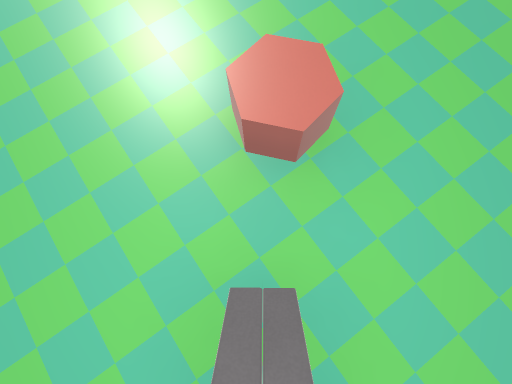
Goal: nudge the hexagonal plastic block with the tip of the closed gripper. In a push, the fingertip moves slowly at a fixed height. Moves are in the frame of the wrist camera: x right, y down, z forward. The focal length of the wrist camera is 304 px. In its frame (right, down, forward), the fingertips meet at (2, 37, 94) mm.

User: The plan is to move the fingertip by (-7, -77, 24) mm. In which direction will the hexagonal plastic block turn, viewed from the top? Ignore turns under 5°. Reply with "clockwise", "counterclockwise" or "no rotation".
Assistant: clockwise

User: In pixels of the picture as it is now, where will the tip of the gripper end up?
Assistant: (242, 91)

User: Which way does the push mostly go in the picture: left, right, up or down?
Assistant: up

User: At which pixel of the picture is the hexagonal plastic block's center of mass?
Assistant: (281, 101)

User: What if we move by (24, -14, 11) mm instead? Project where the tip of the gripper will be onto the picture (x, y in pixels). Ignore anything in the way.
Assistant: (331, 257)

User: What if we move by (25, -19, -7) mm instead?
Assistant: (349, 254)

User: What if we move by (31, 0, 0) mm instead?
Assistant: (362, 312)
